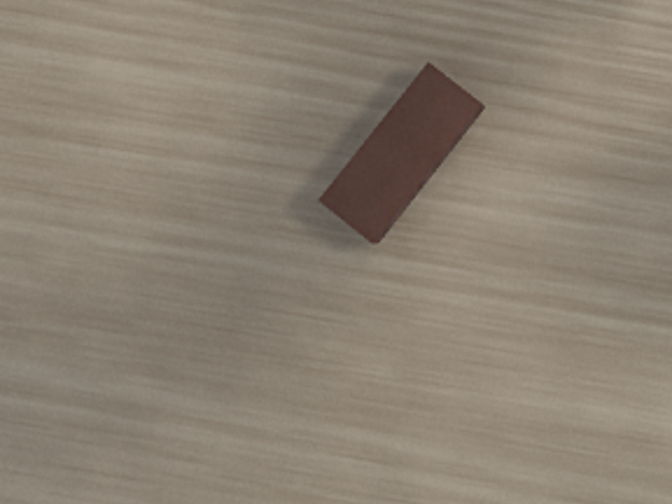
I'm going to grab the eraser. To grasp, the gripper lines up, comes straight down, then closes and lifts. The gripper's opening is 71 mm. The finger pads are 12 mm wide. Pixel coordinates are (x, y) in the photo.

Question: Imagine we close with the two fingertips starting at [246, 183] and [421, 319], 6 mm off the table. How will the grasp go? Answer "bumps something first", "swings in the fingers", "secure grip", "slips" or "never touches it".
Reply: never touches it
